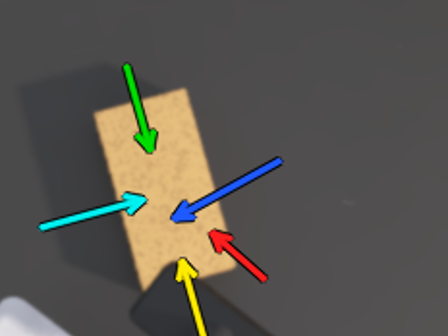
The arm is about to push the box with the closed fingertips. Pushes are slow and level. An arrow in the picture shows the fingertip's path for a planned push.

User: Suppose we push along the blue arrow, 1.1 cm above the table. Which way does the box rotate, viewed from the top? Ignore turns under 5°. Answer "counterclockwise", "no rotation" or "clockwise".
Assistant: clockwise
